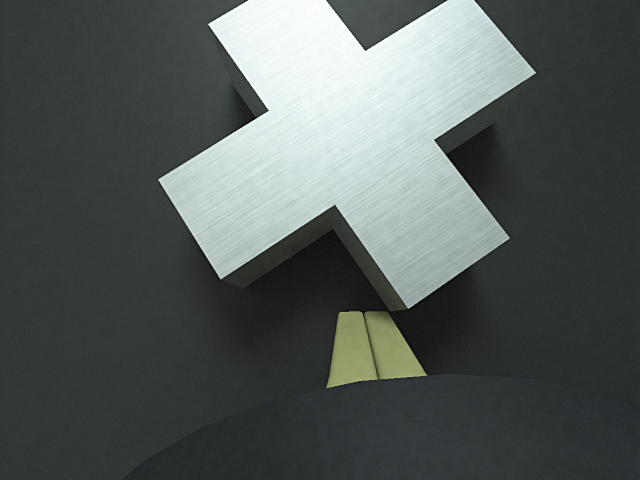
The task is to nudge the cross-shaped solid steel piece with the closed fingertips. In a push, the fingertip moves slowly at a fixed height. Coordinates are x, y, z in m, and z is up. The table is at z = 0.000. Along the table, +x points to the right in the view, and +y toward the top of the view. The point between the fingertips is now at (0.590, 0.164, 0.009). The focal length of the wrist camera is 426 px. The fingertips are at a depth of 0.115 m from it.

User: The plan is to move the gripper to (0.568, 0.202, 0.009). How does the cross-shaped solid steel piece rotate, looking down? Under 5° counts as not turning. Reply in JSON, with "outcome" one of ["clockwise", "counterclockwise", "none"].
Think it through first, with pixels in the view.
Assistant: The push goes from (362, 322) to (284, 188).
In the view, it goes mostly up.
The center of mass is at (347, 147). Projected to the push's height, it's at (346, 154).
The push's line passes left of the center of mass.
Pushing up, left of the center of mass, turns it clockwise.
Answer: {"outcome": "clockwise"}
